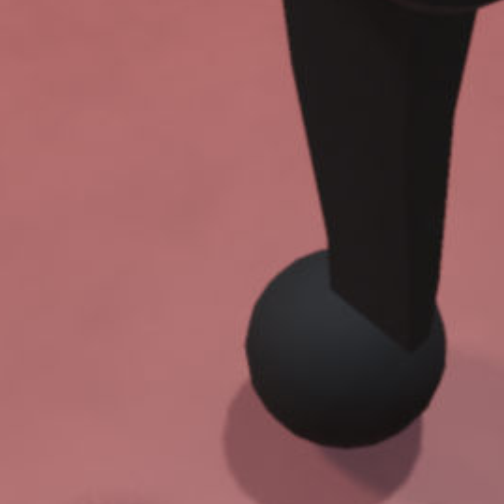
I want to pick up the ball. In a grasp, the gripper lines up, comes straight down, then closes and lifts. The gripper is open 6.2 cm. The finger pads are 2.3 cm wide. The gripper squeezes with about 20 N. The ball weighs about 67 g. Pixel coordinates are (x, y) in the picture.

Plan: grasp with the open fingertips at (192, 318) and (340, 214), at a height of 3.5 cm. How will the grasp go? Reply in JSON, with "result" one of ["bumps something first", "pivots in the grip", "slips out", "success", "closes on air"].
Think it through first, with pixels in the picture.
Way in: clear.
The fingers overlap it by 1.2 cm from their tips.
They meet a corner or a slope.
That's too steep for friction to hold.
Answer: {"result": "slips out"}
